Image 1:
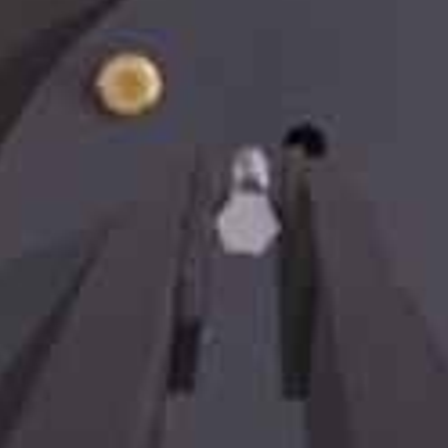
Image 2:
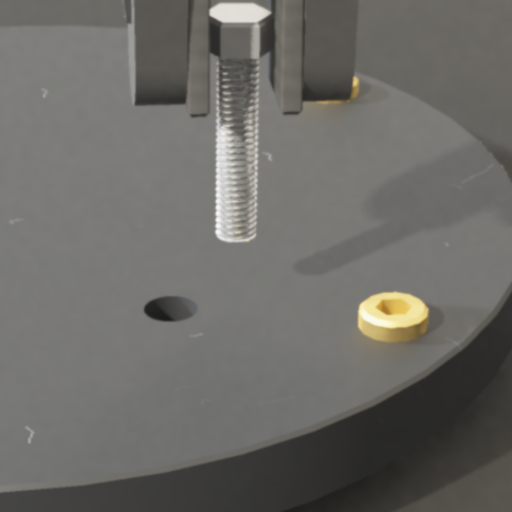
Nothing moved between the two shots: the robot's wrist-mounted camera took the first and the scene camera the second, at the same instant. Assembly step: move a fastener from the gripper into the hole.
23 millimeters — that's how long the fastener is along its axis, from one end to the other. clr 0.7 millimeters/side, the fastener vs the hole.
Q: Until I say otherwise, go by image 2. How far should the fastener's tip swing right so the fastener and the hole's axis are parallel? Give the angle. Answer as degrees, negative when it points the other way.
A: 1
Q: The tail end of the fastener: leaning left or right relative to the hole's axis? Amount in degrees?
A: Right, 1°
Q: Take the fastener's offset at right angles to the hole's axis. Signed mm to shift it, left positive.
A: 6.6 mm
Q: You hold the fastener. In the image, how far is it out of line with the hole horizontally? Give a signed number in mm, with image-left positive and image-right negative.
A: -6.6 mm
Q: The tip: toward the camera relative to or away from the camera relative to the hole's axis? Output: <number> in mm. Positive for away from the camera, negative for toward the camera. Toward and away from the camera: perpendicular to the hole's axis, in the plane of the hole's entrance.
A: 1.7
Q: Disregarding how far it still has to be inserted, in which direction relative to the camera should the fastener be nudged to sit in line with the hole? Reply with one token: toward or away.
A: toward
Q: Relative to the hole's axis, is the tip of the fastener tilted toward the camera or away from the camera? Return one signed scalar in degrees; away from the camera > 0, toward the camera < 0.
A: -2
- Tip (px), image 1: [249, 164]
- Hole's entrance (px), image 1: [304, 145]
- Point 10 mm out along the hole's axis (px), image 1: [309, 164]
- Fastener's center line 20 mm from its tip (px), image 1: [247, 216]
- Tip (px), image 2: [236, 235]
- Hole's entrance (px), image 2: [170, 308]
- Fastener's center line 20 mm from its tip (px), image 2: [238, 42]
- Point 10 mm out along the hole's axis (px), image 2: [168, 217]
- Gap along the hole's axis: 7.2 mm
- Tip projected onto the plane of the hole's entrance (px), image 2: [236, 299]
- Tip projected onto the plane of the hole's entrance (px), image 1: [248, 150]
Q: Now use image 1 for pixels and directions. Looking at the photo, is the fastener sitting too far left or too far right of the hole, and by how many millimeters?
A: Too far left, 6.7 mm
